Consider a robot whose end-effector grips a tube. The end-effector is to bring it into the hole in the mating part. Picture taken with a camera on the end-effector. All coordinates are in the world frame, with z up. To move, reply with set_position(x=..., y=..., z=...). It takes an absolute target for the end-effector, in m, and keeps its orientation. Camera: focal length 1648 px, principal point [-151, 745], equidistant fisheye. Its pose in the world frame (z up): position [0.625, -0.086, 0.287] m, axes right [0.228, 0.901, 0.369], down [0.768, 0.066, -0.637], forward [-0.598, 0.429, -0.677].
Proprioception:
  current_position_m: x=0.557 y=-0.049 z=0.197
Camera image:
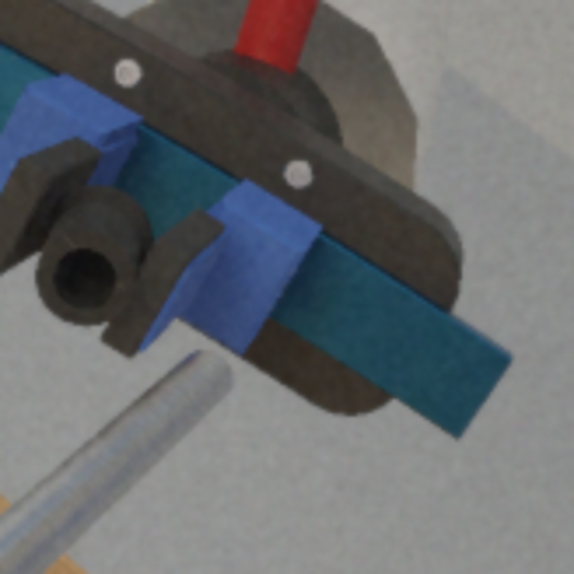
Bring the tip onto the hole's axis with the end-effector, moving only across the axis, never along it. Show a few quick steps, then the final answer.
Now at x=0.557 y=-0.049 z=0.197
Move by x=-0.010 y=-0.016 z=0.000
x: 0.557 - 0.010 = 0.547
y: -0.049 - 0.016 = -0.065
z: 0.197 + 0.000 = 0.197
=> set_position(x=0.547, y=-0.065, z=0.197)
